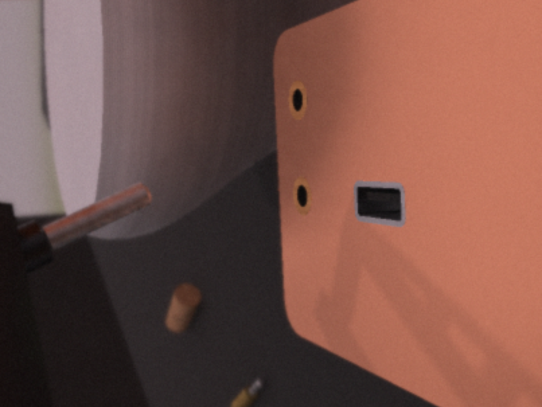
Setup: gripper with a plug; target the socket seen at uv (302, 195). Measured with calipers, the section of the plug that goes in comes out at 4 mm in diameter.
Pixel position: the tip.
[147, 191]
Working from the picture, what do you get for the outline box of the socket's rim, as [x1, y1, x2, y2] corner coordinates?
[297, 184, 307, 207]
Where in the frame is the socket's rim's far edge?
[297, 196]
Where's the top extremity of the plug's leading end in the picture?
[143, 183]
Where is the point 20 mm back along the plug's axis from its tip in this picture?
[32, 245]
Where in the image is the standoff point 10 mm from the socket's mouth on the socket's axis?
[255, 199]
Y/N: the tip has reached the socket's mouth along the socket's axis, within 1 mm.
No
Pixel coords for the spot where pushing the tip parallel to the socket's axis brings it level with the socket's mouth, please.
[380, 176]
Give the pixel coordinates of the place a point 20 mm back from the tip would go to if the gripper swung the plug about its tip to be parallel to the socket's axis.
[21, 199]
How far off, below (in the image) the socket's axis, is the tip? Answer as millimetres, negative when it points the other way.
-3
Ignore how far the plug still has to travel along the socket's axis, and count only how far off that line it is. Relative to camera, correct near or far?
Far
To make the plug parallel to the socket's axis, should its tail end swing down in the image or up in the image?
Up
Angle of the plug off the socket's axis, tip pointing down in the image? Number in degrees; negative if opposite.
-21
